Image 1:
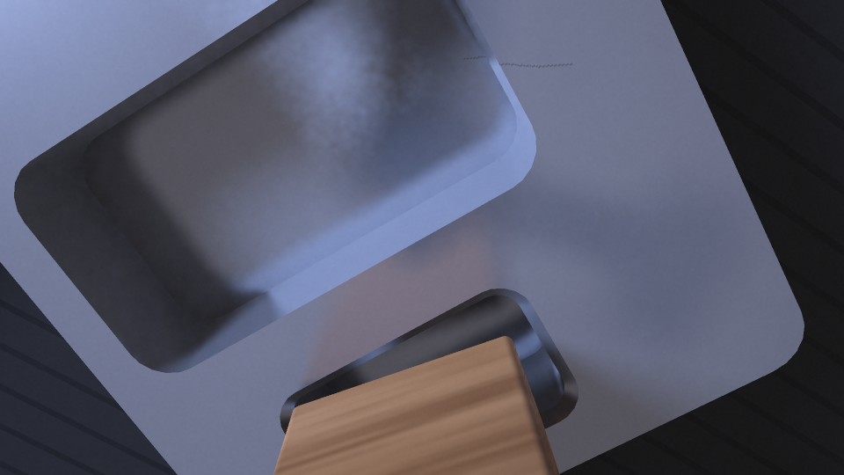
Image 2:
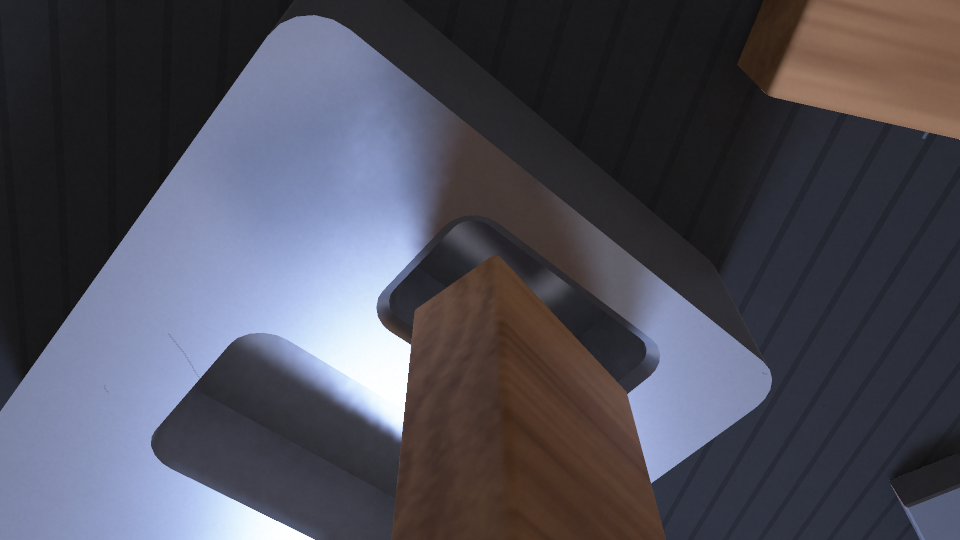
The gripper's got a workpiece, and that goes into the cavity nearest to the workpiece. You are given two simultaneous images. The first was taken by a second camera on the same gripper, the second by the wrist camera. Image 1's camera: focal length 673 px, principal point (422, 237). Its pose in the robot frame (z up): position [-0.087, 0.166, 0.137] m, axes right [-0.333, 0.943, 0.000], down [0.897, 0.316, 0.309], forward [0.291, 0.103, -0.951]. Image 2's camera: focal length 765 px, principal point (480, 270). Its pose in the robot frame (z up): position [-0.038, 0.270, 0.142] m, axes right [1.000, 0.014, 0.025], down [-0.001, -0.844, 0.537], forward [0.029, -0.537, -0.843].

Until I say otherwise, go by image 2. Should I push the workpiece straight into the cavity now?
Not yet. Twist the workpiece 10 deg anticlockwise, as seen from its tail end. Then push it straight in.
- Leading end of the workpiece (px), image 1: (417, 417)
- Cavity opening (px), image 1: (428, 407)
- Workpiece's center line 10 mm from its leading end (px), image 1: (418, 453)
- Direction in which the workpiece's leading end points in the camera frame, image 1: [-0.01, -0.30, 0.95]
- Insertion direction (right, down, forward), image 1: [0.00, -0.31, 0.95]
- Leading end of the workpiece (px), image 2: (524, 355)
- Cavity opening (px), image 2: (522, 335)
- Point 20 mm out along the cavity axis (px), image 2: (531, 414)
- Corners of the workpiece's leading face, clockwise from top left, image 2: (410, 312), (496, 252), (630, 395), (548, 442)
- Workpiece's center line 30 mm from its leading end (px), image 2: (538, 489)
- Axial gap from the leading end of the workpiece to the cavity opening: 3.4 mm
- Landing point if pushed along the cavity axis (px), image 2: (523, 343)
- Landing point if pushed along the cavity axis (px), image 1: (417, 405)

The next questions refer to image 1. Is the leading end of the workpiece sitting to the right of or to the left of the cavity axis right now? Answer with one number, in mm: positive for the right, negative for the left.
-1.8

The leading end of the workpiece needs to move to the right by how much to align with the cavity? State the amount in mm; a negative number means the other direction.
1.8
